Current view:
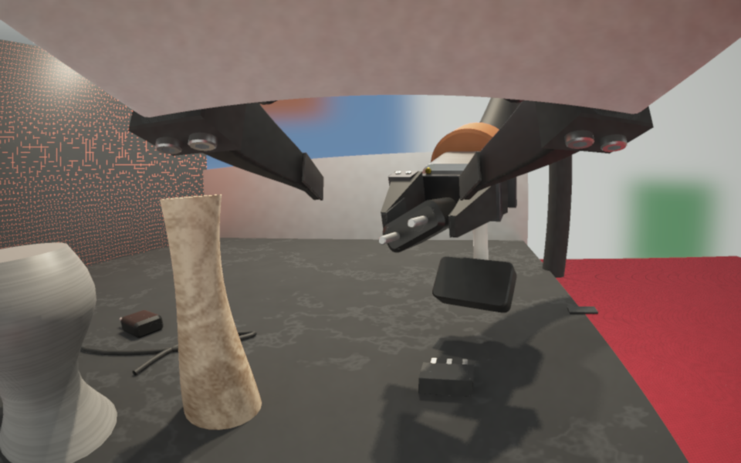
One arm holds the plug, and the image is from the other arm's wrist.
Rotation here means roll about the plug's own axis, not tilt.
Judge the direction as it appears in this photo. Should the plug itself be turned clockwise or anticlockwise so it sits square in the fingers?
clockwise

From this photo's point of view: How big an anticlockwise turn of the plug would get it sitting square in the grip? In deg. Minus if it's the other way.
-31
